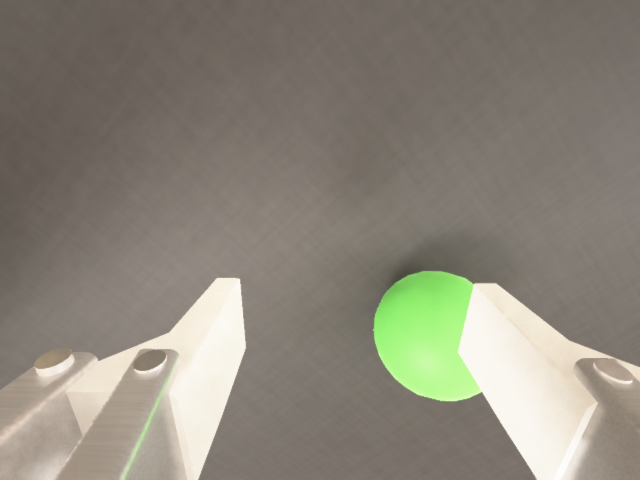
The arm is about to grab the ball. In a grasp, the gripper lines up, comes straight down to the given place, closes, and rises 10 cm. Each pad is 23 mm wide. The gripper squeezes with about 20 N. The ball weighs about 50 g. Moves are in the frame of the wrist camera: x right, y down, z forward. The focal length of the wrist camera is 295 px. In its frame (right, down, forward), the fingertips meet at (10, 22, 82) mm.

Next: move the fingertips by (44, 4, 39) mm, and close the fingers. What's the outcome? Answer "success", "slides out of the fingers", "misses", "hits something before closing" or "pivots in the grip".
success
